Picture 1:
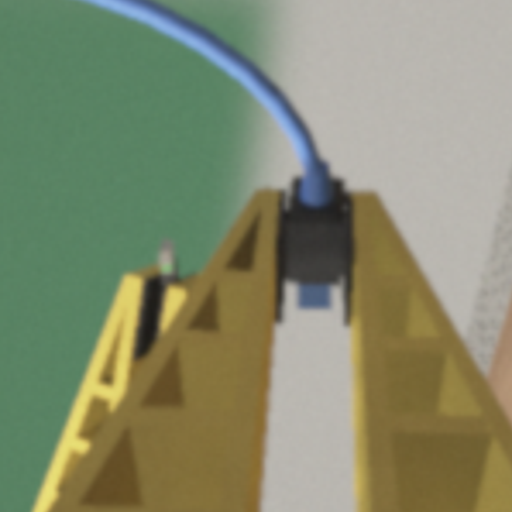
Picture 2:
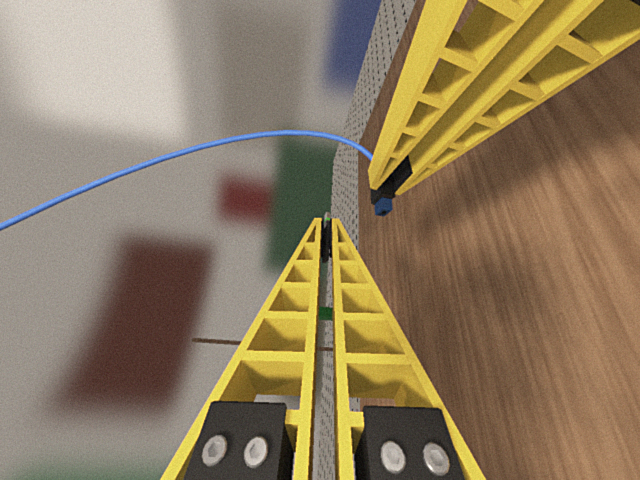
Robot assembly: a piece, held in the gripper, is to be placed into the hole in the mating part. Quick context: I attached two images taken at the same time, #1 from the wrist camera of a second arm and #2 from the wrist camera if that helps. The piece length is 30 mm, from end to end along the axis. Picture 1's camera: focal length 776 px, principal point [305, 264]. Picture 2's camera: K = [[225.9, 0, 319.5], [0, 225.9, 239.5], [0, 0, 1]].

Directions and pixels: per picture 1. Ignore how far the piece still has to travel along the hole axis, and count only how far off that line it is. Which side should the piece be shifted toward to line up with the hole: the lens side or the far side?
the lens side
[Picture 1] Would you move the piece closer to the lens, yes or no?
Yes
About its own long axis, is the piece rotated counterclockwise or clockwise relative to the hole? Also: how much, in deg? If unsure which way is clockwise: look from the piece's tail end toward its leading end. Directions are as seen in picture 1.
Hard to tell from this view: probably between 27.0° clockwise and 11.0° counterclockwise. A closer look or another angle would help.
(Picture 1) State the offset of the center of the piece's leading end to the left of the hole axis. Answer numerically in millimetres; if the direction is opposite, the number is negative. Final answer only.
28.1
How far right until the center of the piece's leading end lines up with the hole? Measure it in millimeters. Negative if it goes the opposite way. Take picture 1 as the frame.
28.1
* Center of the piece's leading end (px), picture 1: [166, 245]
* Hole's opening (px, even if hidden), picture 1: [315, 293]
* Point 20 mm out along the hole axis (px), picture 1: [313, 359]
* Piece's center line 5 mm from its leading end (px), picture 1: [168, 263]
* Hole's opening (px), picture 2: [383, 212]
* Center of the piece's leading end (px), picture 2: [327, 213]
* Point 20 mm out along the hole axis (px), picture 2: [385, 245]
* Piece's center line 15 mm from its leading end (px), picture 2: [326, 236]
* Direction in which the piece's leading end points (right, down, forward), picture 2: [0.05, -0.92, 0.39]
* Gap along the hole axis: 0.3 mm
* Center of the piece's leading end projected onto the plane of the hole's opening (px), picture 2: [327, 213]
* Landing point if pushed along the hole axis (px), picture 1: [166, 244]
